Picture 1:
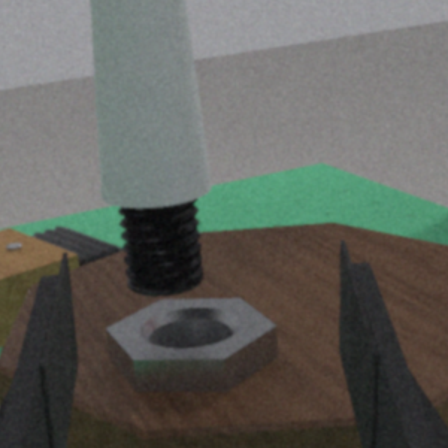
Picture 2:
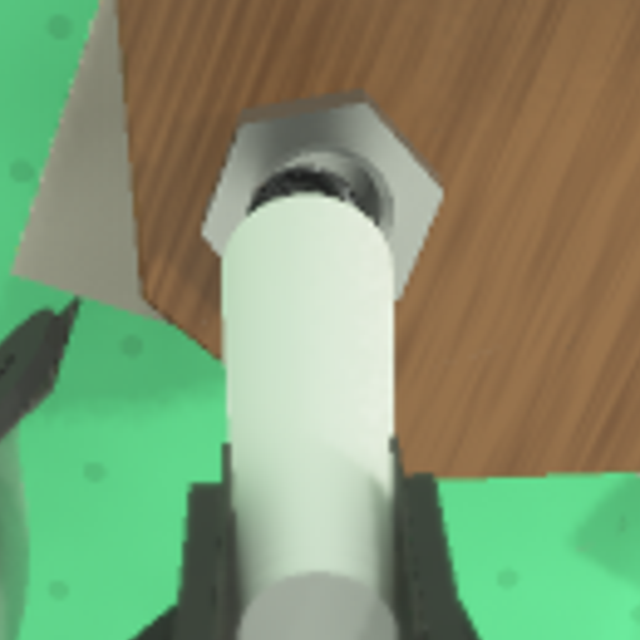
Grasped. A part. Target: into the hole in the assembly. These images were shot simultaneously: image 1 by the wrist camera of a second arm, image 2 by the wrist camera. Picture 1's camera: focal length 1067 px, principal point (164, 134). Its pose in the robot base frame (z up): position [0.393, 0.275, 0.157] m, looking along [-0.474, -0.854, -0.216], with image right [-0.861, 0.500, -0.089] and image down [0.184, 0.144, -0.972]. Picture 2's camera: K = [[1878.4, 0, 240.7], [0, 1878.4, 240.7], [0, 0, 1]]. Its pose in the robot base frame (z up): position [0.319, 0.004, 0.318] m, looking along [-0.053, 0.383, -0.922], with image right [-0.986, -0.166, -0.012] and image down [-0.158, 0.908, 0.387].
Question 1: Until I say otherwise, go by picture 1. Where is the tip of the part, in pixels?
(165, 283)
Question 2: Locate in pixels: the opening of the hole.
(190, 327)
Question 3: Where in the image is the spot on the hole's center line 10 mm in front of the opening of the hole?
(185, 280)
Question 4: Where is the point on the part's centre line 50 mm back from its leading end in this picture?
(141, 35)
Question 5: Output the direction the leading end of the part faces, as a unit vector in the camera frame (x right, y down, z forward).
[0.09, 0.97, 0.22]
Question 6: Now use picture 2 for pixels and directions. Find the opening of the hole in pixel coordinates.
(321, 213)
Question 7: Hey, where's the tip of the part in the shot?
(304, 217)
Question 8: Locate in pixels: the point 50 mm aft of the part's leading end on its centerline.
(310, 387)
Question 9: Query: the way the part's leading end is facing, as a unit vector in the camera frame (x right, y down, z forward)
[0.02, -0.39, 0.92]
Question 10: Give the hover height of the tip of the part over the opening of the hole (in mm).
9.5 mm
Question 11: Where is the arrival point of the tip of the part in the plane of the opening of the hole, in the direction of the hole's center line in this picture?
(303, 191)
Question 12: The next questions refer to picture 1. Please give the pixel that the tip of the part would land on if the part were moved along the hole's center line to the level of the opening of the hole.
(169, 327)
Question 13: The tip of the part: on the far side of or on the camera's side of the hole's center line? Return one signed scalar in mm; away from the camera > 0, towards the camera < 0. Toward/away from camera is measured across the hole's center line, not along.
0.9
